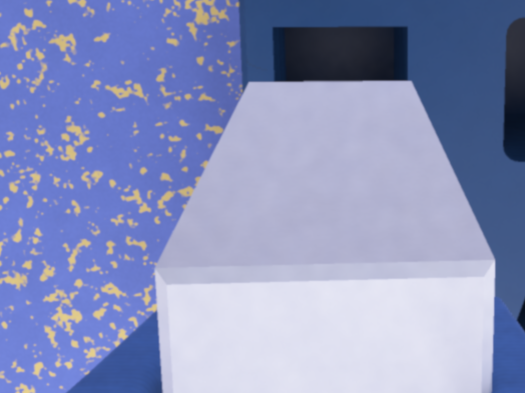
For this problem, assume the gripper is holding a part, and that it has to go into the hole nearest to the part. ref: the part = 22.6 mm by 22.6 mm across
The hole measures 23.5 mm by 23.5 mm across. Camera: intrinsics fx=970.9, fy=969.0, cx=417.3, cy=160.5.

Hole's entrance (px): (341, 93)
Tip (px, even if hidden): (331, 158)
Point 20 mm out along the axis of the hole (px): (342, 117)
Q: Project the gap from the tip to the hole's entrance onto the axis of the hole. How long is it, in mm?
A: Can't tell exactly from nearly end-on: about 28 to 46 mm. A side view would settle it.
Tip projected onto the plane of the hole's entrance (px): (331, 109)
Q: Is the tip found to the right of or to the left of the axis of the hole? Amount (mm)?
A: 2 mm left
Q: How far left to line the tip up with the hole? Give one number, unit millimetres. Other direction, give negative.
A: -2
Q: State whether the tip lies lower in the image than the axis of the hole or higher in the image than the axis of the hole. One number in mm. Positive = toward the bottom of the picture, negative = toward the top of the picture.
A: +3
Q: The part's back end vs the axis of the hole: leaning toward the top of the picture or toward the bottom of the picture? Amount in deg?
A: 1° up
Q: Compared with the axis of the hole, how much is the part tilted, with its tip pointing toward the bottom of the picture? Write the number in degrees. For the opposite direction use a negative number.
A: +1
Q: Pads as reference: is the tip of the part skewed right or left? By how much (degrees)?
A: 4° left
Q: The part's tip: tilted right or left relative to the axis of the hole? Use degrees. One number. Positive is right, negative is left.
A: 0
